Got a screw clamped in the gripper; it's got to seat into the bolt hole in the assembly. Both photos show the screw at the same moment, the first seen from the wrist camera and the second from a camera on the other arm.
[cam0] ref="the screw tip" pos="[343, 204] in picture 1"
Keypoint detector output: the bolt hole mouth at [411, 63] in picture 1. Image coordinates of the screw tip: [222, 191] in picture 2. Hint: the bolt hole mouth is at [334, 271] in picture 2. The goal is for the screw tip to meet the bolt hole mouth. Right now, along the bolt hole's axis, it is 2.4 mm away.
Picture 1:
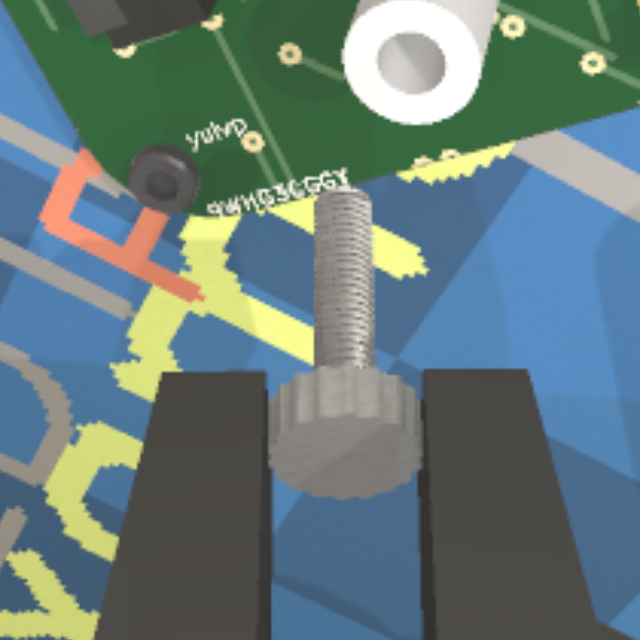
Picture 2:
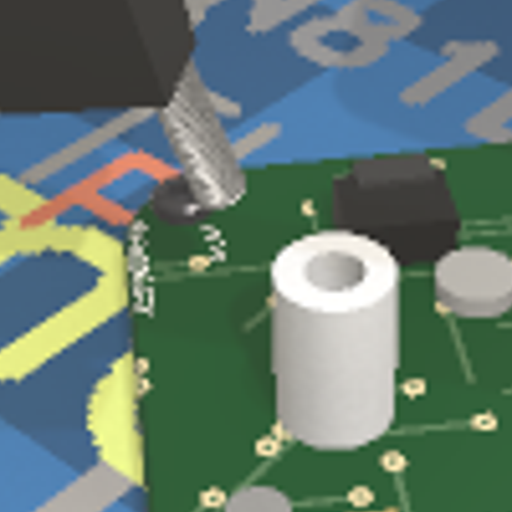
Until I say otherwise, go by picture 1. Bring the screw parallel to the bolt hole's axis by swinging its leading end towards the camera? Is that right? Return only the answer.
No
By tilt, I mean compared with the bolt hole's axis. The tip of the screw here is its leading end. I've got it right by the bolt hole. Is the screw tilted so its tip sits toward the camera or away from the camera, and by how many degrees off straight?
Tip toward the camera, 12°
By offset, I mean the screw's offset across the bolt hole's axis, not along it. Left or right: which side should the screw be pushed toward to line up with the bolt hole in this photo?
right
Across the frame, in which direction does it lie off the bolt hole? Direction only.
left
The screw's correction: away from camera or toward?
Toward the camera.
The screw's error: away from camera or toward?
Away from the camera.
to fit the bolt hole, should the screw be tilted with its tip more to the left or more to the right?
right
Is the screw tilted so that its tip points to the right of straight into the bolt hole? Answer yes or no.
no
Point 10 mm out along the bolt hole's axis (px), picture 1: [386, 147]
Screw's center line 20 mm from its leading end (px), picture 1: [345, 452]
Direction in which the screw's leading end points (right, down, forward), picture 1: [0.00, -0.84, 0.54]
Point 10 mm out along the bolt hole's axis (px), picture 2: [333, 156]
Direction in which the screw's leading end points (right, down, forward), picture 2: [0.29, 0.79, 0.55]
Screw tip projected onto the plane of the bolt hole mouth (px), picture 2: [223, 218]
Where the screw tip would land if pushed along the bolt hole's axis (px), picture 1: [349, 184]
